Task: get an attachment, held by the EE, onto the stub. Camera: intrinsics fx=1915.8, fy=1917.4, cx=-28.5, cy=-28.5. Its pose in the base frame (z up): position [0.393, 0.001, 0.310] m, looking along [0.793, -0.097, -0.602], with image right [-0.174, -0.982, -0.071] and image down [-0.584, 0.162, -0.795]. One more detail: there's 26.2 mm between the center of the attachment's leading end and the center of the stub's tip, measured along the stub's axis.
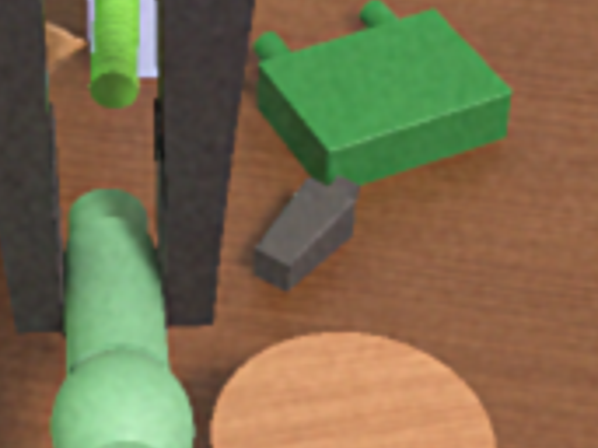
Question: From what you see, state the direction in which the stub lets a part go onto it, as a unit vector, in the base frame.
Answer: [0.97, -0.26, 0.00]
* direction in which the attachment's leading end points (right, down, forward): [0.02, -0.47, 0.88]
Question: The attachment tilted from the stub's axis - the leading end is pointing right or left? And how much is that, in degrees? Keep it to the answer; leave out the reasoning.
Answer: left, 4°
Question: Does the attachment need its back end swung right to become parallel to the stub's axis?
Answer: no
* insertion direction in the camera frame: [0.09, -0.61, 0.79]
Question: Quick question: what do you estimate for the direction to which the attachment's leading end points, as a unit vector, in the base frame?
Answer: [0.97, -0.18, -0.15]
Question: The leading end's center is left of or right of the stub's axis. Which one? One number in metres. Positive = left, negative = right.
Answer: 0.000
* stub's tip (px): [113, 90]
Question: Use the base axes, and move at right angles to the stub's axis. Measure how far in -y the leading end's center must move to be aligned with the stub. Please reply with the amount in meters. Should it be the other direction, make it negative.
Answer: 0.000
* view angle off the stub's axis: 41°
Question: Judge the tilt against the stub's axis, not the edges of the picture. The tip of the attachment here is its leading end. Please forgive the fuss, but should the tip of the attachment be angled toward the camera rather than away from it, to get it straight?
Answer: Yes
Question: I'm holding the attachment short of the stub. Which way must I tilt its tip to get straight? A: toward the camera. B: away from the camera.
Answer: A
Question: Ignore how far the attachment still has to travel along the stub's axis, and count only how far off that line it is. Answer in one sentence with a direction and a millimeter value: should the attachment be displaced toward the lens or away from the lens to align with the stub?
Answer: It should be displaced 5 mm toward the lens.
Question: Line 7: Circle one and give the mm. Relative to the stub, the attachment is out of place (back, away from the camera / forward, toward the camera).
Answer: Back, away from the camera, 5 mm
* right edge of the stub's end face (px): [137, 91]
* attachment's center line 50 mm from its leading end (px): [122, 428]
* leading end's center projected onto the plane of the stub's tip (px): [112, 114]
